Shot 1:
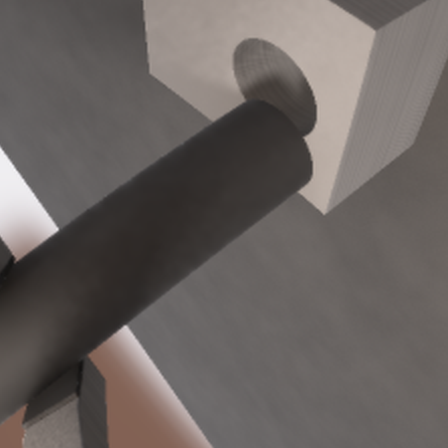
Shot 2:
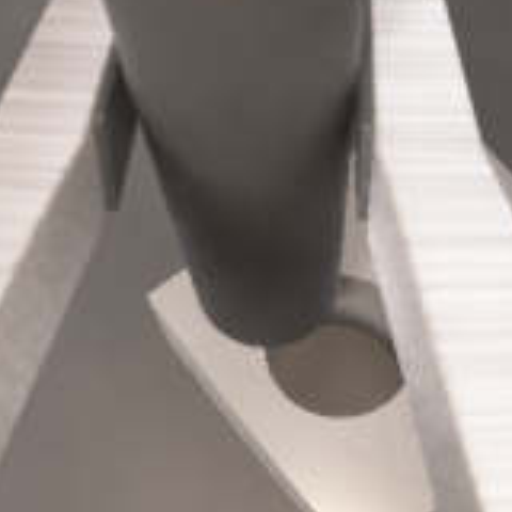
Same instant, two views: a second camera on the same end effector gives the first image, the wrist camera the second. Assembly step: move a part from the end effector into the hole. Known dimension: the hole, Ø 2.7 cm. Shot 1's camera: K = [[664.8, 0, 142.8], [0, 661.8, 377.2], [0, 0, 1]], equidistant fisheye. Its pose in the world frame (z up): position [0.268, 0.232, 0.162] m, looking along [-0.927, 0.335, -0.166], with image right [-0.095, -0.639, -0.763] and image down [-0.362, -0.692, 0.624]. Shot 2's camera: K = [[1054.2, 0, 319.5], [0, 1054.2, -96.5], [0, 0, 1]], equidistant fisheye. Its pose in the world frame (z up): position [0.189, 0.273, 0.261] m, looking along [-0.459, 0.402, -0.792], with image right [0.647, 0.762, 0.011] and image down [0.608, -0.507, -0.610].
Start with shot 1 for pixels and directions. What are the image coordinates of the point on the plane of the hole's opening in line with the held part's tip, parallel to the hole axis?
[274, 143]

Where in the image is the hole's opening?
[273, 89]

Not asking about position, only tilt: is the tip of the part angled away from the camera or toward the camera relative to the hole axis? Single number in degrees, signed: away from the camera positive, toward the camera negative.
0

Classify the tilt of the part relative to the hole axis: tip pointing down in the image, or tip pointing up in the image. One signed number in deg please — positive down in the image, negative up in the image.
0

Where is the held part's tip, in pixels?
[274, 144]

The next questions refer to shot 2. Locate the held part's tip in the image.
[266, 279]

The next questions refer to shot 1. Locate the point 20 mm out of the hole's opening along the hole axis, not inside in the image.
[210, 130]

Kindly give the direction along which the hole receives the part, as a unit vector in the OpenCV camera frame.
[0.76, -0.62, 0.17]

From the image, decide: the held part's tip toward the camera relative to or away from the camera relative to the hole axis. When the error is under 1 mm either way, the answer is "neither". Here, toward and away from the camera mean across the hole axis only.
away

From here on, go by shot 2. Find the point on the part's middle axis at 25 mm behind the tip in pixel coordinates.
[261, 234]

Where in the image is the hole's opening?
[340, 345]

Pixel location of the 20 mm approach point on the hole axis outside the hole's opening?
[343, 317]

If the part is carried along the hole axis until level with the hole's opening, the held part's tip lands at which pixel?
[266, 279]

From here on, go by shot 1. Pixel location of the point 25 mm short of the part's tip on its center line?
[201, 196]

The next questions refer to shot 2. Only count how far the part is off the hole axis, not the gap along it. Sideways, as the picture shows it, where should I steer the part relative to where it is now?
Further right
